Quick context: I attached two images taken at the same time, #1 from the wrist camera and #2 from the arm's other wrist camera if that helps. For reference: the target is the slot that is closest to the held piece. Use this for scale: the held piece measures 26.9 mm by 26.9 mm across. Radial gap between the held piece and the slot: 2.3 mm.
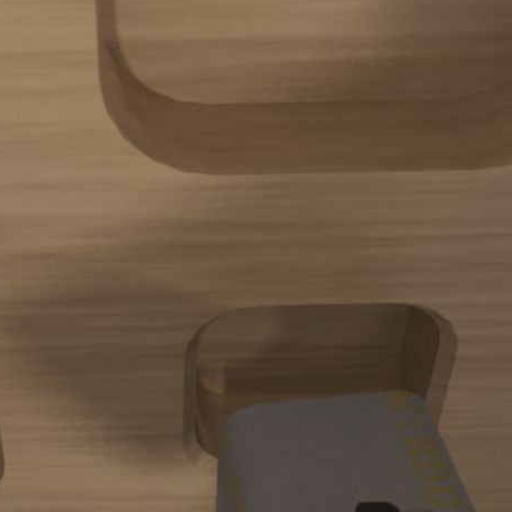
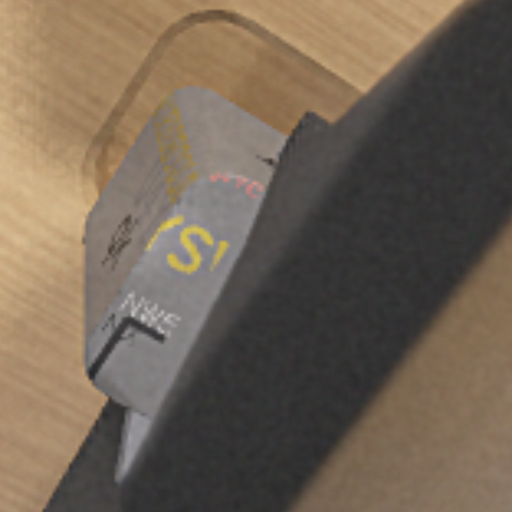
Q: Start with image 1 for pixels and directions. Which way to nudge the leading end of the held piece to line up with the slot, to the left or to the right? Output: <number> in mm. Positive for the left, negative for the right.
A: -1.3

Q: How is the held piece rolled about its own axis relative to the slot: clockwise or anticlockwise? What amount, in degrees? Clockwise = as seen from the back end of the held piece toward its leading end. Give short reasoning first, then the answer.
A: Across its leading end, its midline runs from [216, 479] to [418, 458]
Matched to the slot, that would run from [216, 479] to [418, 458]
So it's rolled about 0°
Answer: 0°

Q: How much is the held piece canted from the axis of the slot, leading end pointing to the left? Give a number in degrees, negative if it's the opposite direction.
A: 6

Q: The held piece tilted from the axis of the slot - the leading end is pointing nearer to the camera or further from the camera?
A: Further

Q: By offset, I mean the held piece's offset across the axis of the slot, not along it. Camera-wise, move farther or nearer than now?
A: Nearer

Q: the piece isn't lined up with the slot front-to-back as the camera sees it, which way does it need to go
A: forward, toward the camera

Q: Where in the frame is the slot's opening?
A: [314, 398]

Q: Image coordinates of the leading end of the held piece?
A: [318, 468]

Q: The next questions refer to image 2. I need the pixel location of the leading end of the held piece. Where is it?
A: [211, 211]

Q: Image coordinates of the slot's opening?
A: [233, 163]

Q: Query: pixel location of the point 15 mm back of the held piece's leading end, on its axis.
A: [224, 254]

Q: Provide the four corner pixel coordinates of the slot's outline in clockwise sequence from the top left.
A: [198, 1], [397, 130], [266, 314], [72, 196]

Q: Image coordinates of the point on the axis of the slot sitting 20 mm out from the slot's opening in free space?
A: [235, 214]

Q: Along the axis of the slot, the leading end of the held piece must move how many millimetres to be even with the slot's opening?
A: 7.4 mm

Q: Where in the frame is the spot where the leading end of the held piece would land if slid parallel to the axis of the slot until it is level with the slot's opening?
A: [211, 192]

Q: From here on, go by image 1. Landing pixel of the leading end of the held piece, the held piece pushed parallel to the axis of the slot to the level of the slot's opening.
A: [309, 423]
